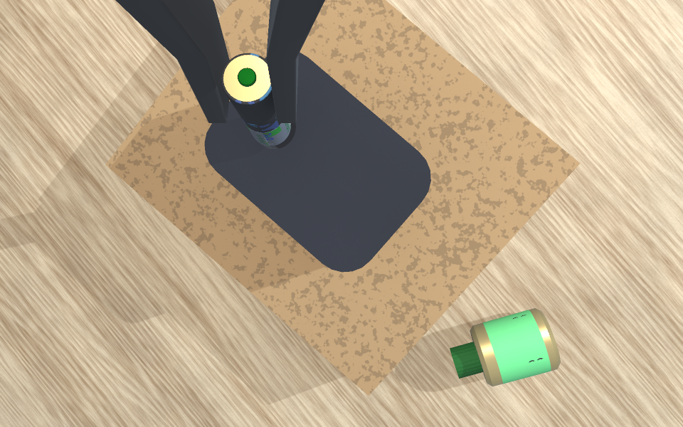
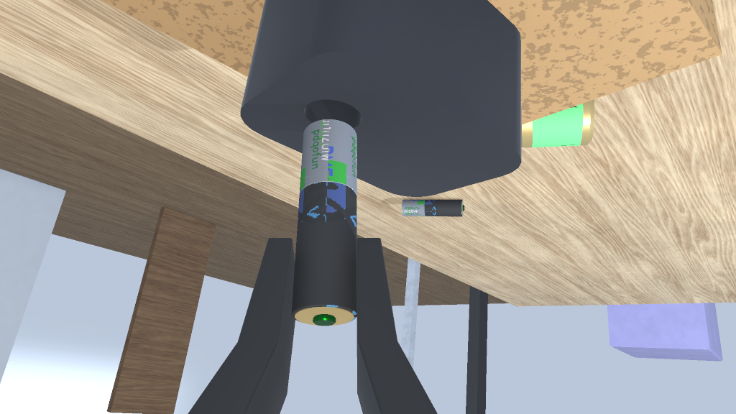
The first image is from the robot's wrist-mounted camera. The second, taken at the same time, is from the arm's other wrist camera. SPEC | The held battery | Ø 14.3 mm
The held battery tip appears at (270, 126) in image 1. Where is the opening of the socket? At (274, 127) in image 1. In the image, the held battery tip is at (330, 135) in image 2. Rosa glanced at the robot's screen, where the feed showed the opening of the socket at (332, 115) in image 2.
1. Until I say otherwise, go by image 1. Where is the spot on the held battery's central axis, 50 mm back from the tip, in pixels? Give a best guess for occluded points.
(247, 78)
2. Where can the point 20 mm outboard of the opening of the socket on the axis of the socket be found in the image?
(260, 122)
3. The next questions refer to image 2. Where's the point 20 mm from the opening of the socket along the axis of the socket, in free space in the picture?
(322, 182)
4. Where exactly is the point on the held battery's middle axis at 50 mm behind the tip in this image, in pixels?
(324, 317)
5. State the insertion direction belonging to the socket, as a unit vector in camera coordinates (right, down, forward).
[0.10, -0.93, 0.34]
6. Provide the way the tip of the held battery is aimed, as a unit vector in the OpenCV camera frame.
[-0.01, -0.87, 0.50]
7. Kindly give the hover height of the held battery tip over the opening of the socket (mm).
6 mm
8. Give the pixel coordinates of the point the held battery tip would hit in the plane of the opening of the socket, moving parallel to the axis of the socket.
(333, 116)
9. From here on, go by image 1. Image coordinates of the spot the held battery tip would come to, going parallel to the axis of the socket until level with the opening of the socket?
(274, 127)
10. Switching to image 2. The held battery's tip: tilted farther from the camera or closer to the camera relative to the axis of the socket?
farther
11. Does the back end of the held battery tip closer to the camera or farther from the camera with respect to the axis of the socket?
closer
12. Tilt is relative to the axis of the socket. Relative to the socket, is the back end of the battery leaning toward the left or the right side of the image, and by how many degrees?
Toward the right side, 5 degrees
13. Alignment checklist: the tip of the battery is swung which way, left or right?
left
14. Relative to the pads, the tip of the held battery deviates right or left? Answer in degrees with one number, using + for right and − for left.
0
